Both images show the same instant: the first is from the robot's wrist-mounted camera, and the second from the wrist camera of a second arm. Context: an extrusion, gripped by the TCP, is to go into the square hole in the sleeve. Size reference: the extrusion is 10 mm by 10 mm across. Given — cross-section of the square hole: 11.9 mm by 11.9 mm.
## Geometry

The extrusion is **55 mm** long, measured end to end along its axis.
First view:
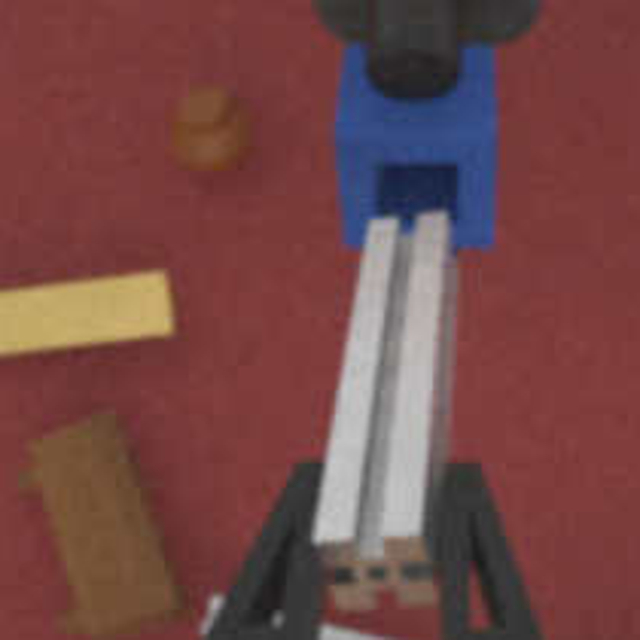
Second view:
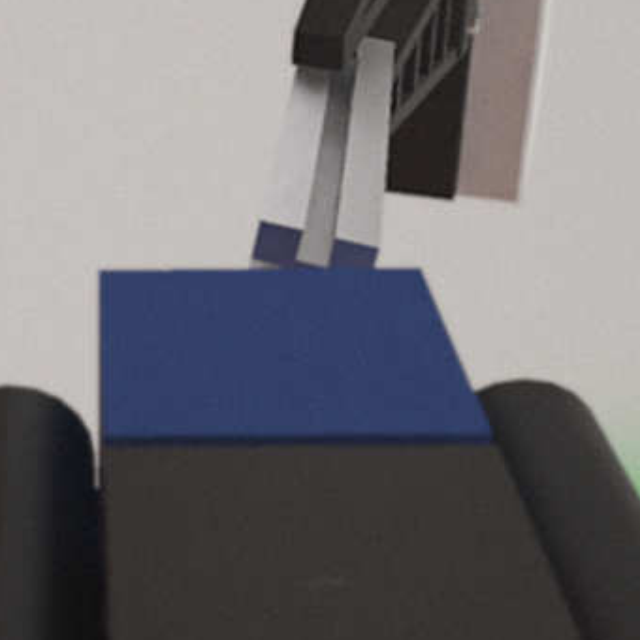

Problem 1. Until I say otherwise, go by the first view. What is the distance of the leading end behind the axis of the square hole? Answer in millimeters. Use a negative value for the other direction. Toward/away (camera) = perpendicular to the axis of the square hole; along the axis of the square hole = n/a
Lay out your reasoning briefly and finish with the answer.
The first view: leading end at (415, 248), square hole at (417, 194)
The second view: leading end at (305, 286), square hole at (251, 401)
Let g be the gap along the axis, d the offset away from the first view's camera, and s the offset to the right in the first view
s ≈ 0.0 mm
In the first view it looks 7.0 mm out along the axis: 0.68 g + 0.73 d = 7.0
In the second view it looks 6.2 mm across the axis (right is positive): -0.99 d + 0.15 s = 6.2
Solving: g = 17.0 mm, d = -6.3 mm
Answer: -6.3
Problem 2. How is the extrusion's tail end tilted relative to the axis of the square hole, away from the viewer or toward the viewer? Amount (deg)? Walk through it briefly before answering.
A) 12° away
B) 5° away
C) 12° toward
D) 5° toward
Leading end at (415, 248)
50 mm back along its center line: (382, 533)
If it were straight, that would be at (404, 592)
The difference has a component of 48.8 px toward the viewer
At about 4.81 px/mm, that's 48.8 / 4.81 = 10.1 mm
Its tail end leans asin(10.1 / 50) = 12° that way, so its leading end points away from the viewer
Answer: C
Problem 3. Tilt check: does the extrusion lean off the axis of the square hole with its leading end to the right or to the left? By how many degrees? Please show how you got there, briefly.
Leading end at (415, 248)
50 mm back along its center line: (382, 533)
If it were straight, that would be at (404, 592)
The difference has a component of 23.1 px to the left
At about 10.05 px/mm, that's 23.1 / 10.05 = 2.3 mm
Its tail end leans asin(2.3 / 50) = 3° that way, so its leading end points to the right
Answer: 3° right
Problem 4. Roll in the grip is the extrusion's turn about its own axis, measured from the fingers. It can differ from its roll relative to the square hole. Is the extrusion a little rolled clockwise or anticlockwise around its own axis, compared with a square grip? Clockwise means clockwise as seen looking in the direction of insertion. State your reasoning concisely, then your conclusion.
Across its leading end, its midline runs from (377, 252) to (453, 243)
Square in the fingers, that would run from (376, 247) to (453, 249)
So it's rolled about 9° anticlockwise
Answer: anticlockwise
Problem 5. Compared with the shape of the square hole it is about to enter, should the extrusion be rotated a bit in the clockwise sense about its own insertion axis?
Yes
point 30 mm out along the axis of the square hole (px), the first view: (411, 356)
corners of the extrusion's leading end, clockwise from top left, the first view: (369, 220), (446, 211), (459, 275), (385, 283)
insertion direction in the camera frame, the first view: [0.00, -0.67, 0.74]
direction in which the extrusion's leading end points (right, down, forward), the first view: [0.04, -0.50, 0.86]
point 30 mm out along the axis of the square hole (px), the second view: (217, 220)
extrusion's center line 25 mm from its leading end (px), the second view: (324, 173)
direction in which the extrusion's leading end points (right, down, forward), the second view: [-0.21, 0.39, -0.90]
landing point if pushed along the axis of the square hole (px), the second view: (337, 398)
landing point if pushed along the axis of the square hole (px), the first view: (418, 162)
